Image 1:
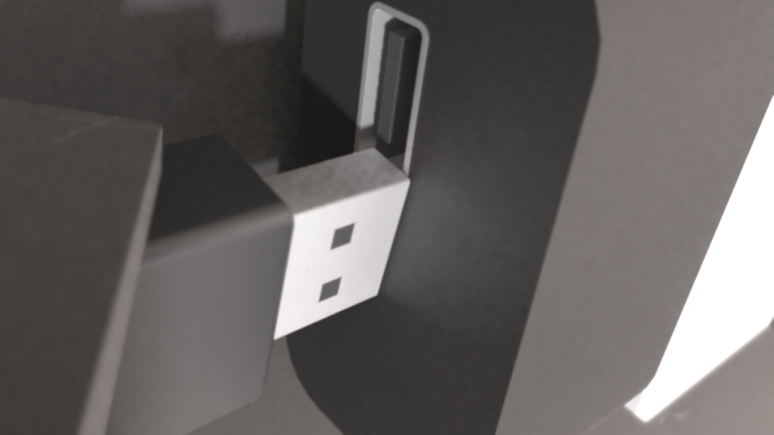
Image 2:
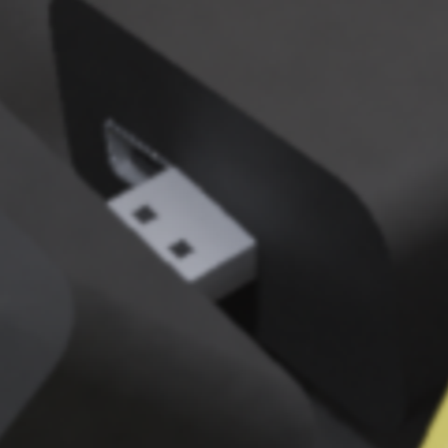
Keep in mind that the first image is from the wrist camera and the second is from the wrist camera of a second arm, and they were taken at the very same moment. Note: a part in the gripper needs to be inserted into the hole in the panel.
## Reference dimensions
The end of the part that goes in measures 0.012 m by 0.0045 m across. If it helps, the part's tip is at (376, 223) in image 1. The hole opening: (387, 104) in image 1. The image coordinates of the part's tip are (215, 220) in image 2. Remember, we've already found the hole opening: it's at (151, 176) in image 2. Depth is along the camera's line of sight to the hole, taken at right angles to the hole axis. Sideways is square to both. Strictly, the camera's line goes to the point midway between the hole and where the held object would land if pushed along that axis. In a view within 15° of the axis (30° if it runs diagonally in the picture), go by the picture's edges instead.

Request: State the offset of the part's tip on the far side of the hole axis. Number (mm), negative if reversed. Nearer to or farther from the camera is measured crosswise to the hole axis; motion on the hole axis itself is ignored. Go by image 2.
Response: -8

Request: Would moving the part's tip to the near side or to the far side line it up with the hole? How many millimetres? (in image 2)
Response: 8 mm to the far side

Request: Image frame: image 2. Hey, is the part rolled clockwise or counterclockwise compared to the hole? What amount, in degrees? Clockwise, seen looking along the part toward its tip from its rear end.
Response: 8° clockwise

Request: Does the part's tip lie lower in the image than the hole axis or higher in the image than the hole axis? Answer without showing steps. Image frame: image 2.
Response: lower

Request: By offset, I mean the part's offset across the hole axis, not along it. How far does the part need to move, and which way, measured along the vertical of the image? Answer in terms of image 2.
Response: 6 mm toward the top

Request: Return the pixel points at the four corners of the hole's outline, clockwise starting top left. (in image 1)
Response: (374, 6), (424, 30), (399, 194), (356, 165)

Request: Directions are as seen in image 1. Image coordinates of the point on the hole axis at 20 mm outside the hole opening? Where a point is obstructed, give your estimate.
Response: (120, 168)

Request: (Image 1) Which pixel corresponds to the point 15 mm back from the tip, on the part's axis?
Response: (205, 285)

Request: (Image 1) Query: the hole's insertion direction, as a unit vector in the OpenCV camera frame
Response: [0.75, -0.27, 0.60]

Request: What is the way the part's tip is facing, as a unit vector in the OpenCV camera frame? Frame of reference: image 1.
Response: [0.75, -0.27, 0.60]

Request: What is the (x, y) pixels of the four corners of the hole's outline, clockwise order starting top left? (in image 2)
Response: (108, 123), (190, 184), (196, 230), (114, 168)

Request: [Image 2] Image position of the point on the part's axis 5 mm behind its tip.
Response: (169, 246)

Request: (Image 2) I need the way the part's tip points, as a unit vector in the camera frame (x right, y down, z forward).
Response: [0.74, -0.36, 0.57]

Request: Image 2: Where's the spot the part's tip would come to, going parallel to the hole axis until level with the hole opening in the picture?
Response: (217, 219)

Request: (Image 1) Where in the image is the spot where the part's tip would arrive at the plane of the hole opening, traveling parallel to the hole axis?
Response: (378, 223)
